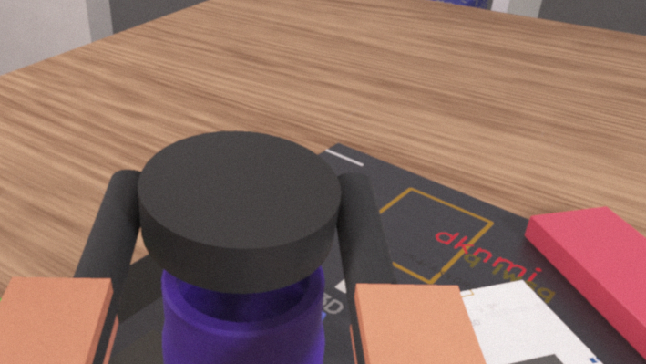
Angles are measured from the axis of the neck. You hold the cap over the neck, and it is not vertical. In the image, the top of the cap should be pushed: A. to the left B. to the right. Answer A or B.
A
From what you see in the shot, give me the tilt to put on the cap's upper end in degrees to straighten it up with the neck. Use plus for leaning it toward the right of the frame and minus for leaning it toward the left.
-3°
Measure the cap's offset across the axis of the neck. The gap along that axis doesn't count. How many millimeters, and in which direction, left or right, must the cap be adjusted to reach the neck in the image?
1.4 mm, right
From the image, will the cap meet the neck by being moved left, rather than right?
No
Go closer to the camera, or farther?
Closer.
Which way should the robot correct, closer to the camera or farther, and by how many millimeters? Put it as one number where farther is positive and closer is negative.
-0.8 mm
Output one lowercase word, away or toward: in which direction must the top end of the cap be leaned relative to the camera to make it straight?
away
